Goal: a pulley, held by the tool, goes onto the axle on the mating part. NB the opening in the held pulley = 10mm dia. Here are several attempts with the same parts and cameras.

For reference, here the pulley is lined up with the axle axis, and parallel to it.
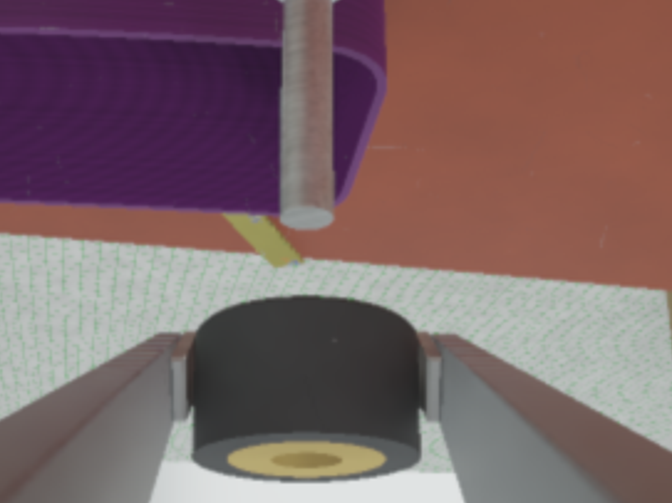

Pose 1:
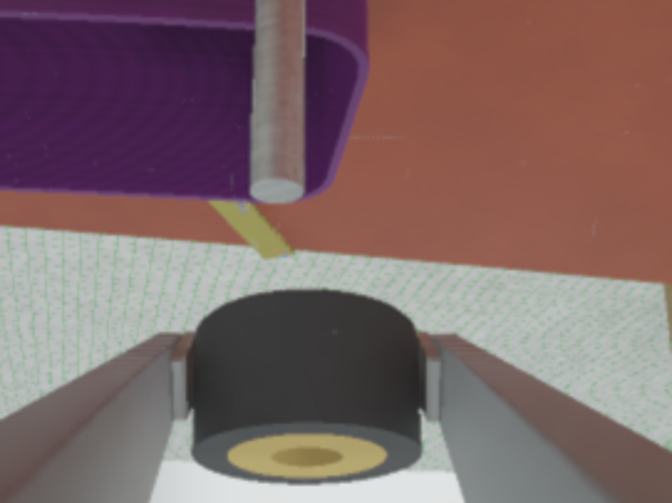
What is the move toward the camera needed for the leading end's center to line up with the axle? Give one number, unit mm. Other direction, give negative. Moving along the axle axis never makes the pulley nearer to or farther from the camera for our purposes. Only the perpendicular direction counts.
1.7
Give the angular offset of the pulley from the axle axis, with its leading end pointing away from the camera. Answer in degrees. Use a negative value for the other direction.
3
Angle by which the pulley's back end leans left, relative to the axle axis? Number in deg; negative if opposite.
0

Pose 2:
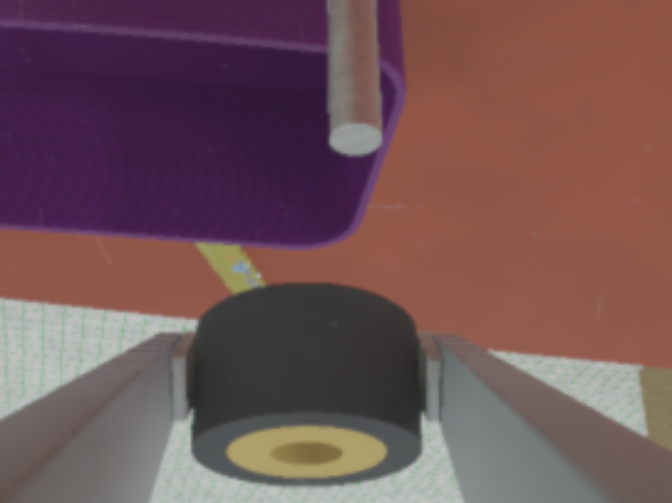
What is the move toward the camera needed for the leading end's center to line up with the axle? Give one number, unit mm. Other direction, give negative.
6.9
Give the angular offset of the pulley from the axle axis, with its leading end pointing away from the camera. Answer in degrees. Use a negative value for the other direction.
-2
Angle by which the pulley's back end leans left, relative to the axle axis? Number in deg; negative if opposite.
0

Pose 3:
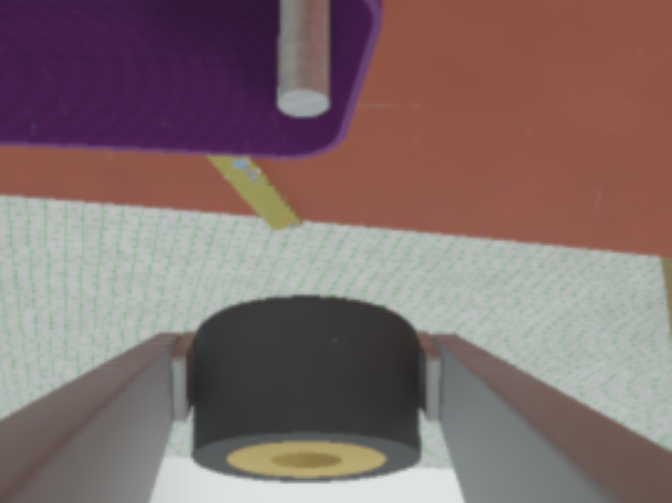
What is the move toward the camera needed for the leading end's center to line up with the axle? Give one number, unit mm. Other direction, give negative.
0.4
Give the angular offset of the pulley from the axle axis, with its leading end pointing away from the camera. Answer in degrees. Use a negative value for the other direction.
0
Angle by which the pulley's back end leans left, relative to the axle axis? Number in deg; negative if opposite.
0

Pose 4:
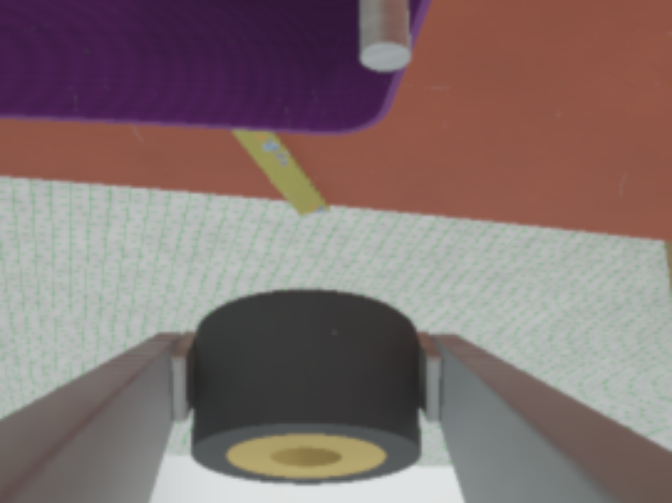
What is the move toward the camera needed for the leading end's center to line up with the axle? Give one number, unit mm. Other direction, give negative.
1.5
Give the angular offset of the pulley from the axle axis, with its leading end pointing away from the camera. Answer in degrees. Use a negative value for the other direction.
3
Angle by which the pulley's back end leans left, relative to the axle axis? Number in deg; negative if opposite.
0

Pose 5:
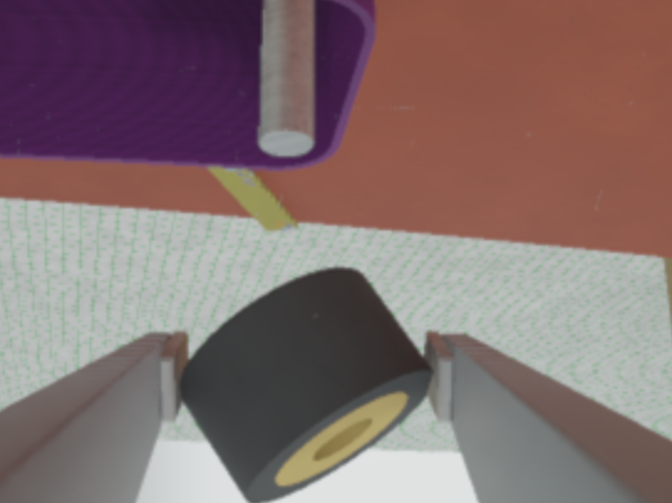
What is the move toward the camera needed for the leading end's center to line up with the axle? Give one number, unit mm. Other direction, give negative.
5.7
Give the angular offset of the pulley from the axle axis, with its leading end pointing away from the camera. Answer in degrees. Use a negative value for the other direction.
5
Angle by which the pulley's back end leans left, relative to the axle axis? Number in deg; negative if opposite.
-32
